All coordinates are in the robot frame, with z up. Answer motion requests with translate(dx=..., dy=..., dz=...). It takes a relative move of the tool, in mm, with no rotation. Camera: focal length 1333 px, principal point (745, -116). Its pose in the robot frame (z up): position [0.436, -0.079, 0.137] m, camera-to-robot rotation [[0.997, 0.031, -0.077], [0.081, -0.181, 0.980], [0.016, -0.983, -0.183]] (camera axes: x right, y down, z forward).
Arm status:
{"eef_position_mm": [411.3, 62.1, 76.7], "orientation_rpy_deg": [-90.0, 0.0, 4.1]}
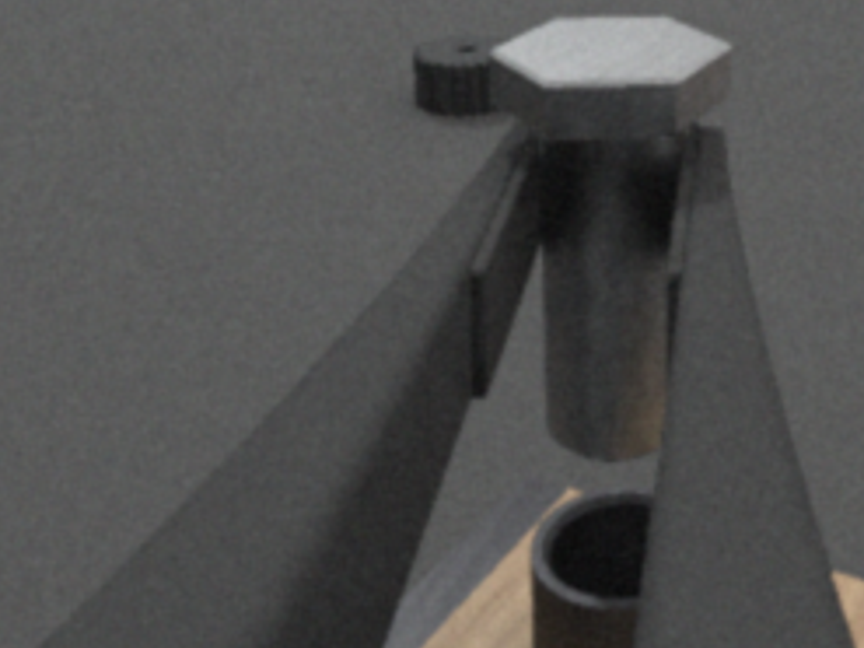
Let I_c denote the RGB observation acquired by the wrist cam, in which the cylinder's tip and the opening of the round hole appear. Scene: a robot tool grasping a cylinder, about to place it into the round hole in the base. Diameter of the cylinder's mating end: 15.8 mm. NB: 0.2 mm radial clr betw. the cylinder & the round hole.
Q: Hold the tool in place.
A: translate(dx=0.0, dy=0.0, dz=0.0)
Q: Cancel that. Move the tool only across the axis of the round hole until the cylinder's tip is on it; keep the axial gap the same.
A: translate(dx=1.5, dy=-4.7, dz=0.0)
